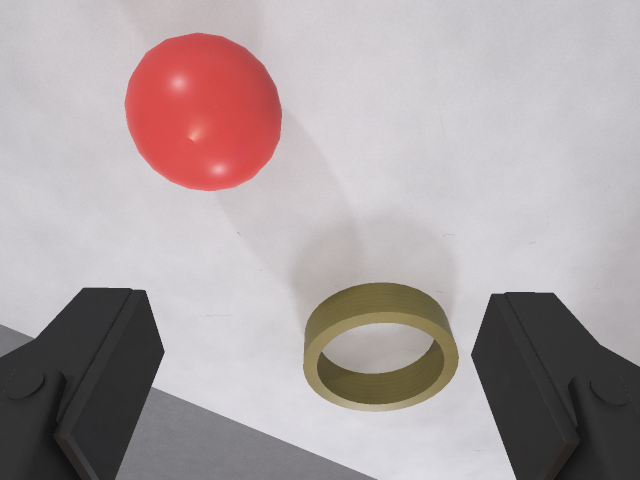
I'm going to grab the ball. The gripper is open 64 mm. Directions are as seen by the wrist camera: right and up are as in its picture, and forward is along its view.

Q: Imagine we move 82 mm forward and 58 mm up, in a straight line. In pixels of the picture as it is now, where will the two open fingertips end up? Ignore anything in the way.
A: (239, 135) and (400, 137)

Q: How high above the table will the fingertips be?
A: 25 mm

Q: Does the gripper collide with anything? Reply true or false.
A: true
